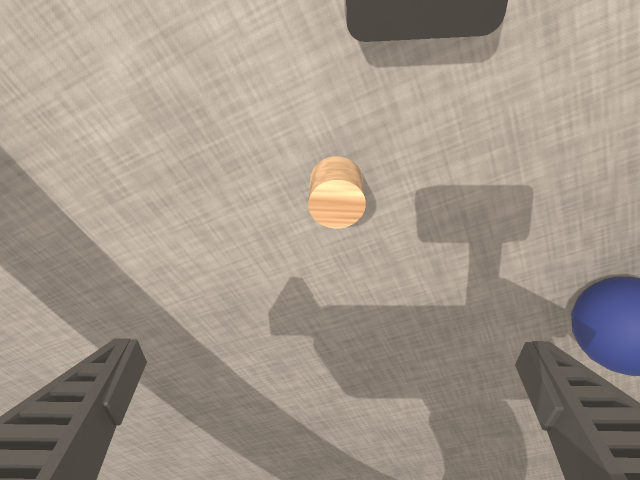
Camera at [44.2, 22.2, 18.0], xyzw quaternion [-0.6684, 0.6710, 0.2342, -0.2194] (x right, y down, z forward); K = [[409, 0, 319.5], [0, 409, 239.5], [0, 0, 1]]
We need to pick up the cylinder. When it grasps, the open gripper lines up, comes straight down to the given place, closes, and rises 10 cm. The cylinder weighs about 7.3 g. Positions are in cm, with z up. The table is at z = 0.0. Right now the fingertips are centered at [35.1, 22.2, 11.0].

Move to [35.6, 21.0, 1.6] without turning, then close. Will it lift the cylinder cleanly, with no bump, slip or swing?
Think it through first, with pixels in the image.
Open fingertips: [241, 170] and [470, 170]
Their height above the table: 1.6 cm
Way in: clear.
The fingers overlap it by 0.7 cm from their tips.
They only catch its edge, so the first finger pushes it aside.
Answer: No
